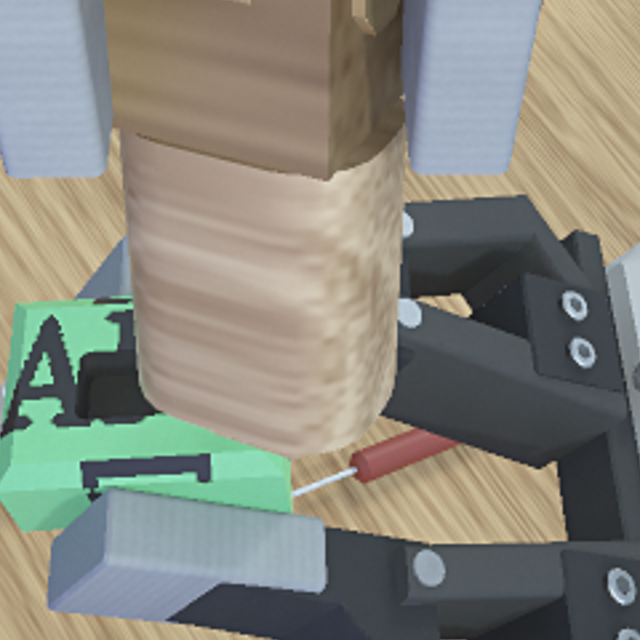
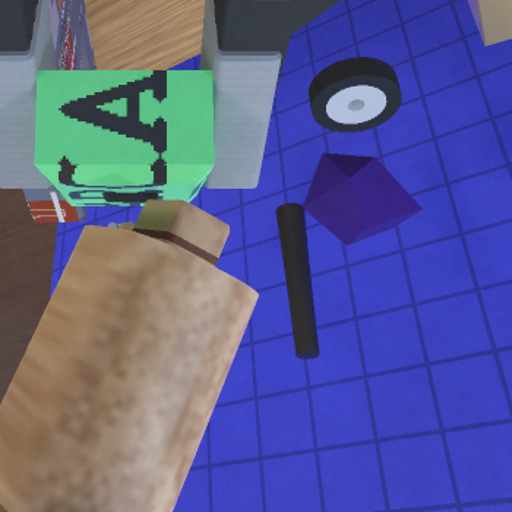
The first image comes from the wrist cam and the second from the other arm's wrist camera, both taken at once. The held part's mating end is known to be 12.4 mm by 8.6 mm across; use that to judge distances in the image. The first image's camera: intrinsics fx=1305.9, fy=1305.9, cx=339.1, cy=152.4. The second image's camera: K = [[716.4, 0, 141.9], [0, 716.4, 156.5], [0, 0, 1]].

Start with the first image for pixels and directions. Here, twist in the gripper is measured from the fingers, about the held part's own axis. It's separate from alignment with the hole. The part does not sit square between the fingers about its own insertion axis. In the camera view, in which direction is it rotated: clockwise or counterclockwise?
Clockwise
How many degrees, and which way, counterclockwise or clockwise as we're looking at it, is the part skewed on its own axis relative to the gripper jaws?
26 degrees clockwise
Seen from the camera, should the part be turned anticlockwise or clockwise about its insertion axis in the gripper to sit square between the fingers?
Anticlockwise
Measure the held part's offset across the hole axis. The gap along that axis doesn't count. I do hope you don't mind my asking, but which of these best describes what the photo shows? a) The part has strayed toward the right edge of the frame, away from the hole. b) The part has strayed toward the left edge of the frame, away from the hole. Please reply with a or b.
a
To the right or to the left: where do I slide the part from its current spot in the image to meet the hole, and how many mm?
To the left, 13.8 mm
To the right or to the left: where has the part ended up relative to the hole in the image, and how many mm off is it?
To the right, 13.8 mm
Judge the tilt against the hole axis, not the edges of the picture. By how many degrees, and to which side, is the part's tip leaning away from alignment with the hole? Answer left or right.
11 degrees, left
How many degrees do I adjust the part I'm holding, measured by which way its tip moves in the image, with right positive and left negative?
11°
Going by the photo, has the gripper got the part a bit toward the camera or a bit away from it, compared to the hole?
A bit toward the camera, 12.8 mm.
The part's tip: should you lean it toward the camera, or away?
away
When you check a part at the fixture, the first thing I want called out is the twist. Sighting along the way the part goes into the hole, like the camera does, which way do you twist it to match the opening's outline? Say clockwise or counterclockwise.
counterclockwise
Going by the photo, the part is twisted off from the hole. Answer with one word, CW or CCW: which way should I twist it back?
CCW
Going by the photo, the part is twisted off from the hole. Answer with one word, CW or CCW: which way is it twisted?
CW
